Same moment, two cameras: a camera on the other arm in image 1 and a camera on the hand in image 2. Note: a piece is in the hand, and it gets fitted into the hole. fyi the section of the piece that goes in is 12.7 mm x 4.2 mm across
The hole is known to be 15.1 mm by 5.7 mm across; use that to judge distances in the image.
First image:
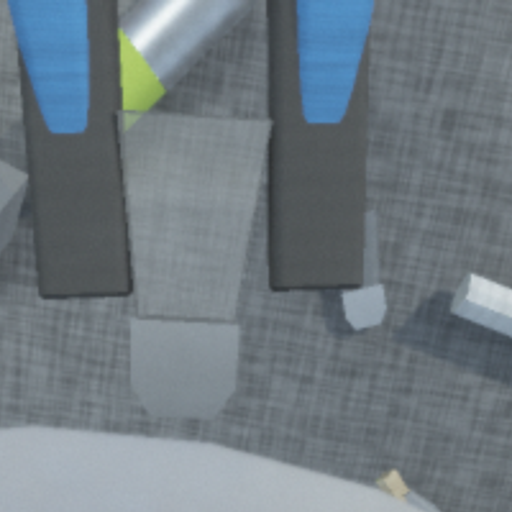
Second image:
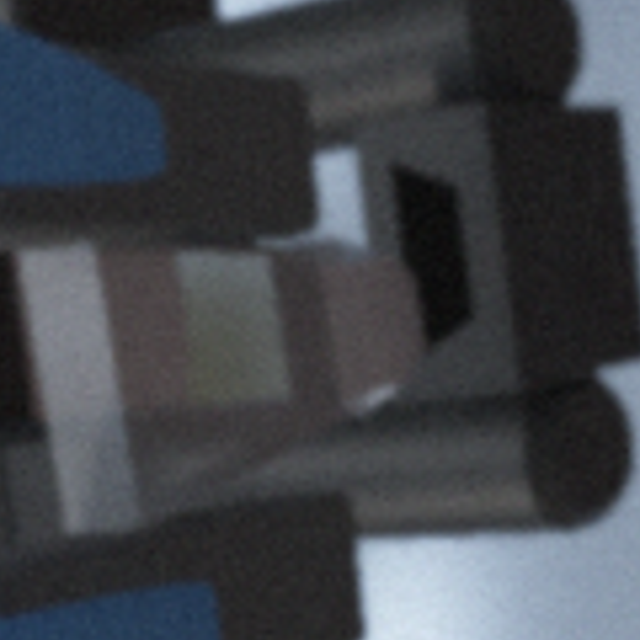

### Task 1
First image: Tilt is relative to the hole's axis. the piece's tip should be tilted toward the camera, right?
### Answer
yes

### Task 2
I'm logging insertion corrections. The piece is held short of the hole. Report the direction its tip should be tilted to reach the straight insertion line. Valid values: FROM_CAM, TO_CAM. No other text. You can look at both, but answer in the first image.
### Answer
TO_CAM

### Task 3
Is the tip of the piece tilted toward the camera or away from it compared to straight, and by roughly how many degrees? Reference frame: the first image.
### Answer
Away from the camera, 3°

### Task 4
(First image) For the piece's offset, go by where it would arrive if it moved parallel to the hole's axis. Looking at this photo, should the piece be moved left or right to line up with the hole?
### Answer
It should be moved left.

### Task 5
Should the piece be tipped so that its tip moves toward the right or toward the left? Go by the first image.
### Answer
Its tip should move toward the right.
